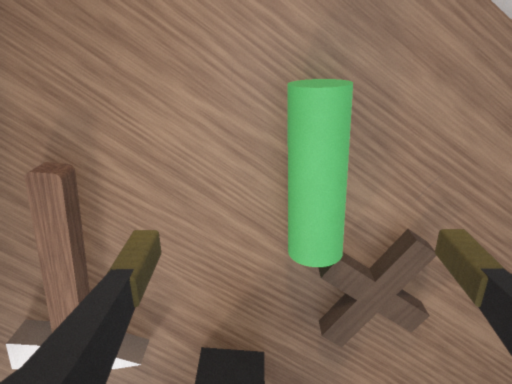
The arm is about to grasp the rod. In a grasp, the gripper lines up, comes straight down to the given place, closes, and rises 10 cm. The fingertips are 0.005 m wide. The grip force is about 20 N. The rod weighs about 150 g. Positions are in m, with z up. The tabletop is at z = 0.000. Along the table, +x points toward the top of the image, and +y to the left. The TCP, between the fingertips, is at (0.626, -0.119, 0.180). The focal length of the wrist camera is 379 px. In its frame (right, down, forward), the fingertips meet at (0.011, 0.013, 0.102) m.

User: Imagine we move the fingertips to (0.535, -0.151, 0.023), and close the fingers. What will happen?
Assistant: It's held firmly, and lifts cleanly.

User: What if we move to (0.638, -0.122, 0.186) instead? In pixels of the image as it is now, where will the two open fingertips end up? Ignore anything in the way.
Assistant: (164, 211) and (468, 210)

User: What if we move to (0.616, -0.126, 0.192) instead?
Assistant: (182, 301) and (477, 300)
